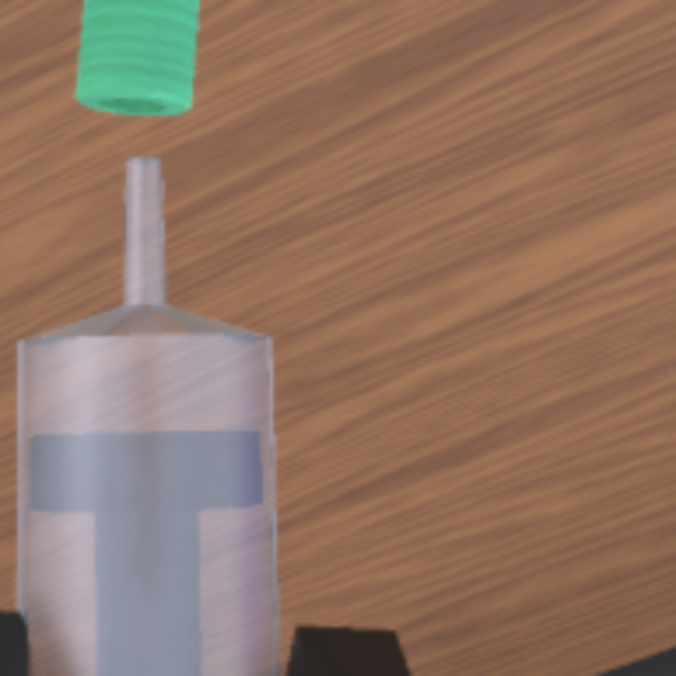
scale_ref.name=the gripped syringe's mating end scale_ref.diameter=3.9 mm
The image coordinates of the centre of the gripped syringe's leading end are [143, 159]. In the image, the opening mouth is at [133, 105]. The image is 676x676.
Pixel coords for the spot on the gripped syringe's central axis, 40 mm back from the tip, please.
[148, 635]

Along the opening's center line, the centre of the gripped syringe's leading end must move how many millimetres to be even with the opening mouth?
5 mm

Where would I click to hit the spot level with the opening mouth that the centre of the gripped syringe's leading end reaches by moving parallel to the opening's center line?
[147, 107]

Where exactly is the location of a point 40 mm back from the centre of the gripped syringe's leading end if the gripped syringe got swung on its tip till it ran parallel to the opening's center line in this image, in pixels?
[104, 635]

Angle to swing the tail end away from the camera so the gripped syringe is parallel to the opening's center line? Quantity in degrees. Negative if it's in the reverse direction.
-0.7

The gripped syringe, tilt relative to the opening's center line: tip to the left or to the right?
Left

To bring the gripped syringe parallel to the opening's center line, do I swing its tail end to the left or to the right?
Left
